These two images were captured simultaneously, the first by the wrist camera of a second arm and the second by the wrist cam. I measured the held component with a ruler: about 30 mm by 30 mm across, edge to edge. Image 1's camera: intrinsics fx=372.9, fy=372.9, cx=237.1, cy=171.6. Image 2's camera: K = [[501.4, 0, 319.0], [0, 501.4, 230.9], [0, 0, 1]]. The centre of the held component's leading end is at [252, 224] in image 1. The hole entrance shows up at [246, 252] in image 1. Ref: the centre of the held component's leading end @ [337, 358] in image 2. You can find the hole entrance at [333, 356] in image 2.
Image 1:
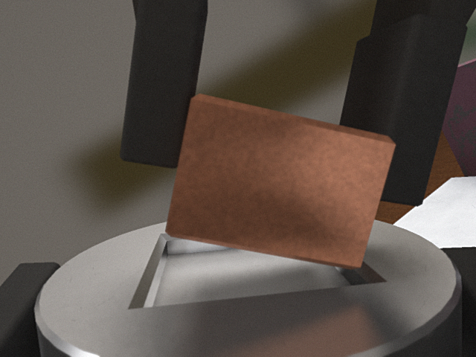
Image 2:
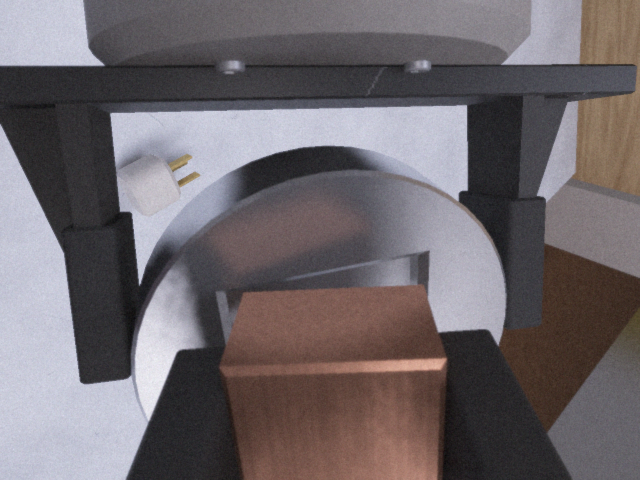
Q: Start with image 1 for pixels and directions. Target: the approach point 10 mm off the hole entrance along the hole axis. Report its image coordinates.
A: [243, 204]
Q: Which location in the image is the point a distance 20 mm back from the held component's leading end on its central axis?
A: [277, 119]
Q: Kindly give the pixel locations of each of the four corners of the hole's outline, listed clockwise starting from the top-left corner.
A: [166, 234], [310, 221], [373, 278], [140, 303]
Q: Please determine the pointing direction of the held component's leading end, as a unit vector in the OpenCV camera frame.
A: [-0.21, 0.96, 0.15]
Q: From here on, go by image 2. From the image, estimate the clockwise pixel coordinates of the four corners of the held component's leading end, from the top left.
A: [250, 294], [416, 286], [415, 415], [269, 419]
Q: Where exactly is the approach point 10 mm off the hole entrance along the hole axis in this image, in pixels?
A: [348, 391]
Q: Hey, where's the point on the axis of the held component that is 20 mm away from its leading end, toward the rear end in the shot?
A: [337, 446]
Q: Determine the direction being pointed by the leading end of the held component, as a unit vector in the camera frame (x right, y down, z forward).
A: [0.03, -0.40, 0.91]
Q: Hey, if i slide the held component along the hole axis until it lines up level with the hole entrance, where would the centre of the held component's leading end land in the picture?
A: [327, 334]
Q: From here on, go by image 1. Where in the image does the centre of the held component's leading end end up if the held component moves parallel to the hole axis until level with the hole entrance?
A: [255, 261]
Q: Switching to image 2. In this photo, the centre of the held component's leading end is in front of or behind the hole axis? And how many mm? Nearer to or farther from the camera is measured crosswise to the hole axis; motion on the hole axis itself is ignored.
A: In front, 5.8 mm
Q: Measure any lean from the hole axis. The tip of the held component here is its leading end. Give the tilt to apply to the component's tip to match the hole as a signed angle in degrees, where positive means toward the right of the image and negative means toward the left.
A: -14.9°
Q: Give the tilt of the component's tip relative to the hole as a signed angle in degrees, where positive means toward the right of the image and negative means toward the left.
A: +14.9°
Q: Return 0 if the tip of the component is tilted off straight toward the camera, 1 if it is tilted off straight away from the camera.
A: 1
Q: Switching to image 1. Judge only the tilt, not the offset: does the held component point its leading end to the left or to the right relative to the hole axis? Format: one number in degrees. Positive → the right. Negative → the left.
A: -16.5
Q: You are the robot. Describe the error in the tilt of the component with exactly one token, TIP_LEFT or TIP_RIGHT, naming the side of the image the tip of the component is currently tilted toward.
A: TIP_LEFT
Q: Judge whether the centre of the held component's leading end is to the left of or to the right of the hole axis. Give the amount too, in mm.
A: Right, 1.5 mm
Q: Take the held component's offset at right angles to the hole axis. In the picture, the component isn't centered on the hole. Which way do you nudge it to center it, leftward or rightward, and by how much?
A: Leftward, 1.5 mm
